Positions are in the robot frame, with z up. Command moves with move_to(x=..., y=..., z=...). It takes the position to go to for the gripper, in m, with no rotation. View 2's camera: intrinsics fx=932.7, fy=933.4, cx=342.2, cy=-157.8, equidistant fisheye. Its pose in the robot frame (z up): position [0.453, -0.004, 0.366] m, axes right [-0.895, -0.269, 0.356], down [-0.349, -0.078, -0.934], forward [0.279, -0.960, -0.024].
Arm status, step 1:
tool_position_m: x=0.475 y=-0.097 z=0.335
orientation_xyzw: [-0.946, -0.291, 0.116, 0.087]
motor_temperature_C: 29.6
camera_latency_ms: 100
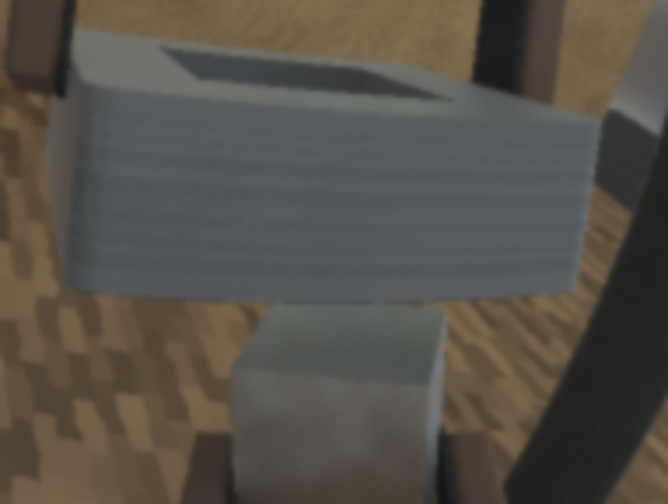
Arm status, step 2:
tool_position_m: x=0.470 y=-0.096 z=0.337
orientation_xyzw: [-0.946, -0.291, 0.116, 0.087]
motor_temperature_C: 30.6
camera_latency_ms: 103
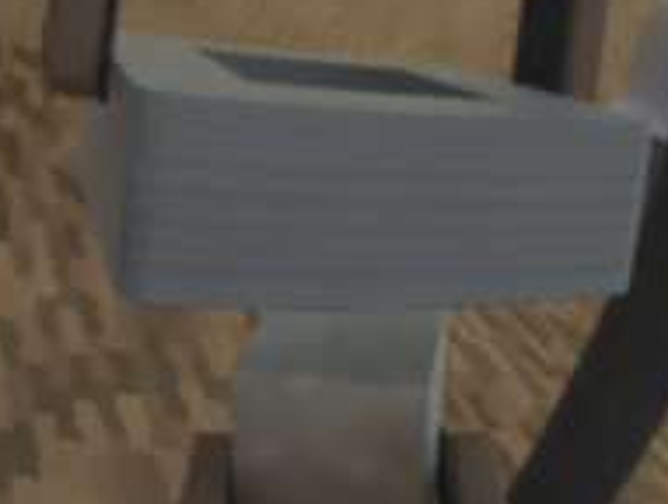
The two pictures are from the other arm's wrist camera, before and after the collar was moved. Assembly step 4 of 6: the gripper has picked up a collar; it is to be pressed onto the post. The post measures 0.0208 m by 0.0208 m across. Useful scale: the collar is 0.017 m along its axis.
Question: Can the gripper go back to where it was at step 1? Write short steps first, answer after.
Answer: Now at x=0.470 y=-0.096 z=0.337
Move by x=0.005 y=-0.001 z=-0.002
x: 0.470 + 0.005 = 0.475
y: -0.096 - 0.001 = -0.097
z: 0.337 - 0.002 = 0.335
=> move_to(x=0.475, y=-0.097, z=0.335)

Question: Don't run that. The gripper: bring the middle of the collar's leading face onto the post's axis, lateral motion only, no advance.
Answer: move_to(x=0.468, y=-0.101, z=0.338)
